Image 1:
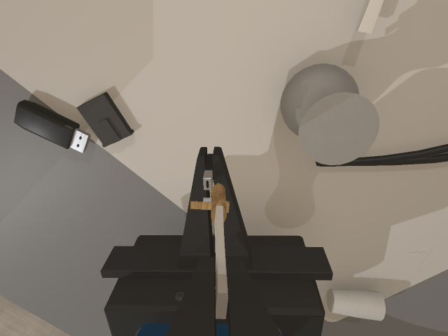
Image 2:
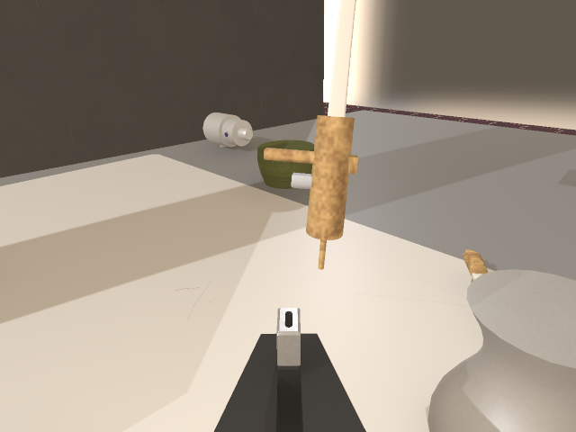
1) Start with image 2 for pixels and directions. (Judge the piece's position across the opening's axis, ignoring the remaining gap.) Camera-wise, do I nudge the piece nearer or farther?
nearer

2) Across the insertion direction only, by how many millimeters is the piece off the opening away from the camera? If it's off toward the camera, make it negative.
+4 mm

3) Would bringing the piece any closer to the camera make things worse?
No

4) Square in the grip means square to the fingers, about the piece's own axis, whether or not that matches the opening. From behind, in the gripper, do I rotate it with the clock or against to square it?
against

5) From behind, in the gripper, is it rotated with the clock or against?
with

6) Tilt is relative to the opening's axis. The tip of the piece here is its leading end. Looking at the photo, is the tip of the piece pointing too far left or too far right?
It's pointing too far left.

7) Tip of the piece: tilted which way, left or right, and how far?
4° to the left

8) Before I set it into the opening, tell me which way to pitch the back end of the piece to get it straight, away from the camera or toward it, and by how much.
Toward the camera by 9°

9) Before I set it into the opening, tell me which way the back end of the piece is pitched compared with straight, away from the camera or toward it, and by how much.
Away from the camera by 9°

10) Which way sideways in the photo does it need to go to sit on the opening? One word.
left

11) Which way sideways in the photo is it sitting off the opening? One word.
right

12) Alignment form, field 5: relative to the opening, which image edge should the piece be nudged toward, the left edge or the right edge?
Left edge

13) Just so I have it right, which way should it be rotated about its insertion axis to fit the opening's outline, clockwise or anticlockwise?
Anticlockwise
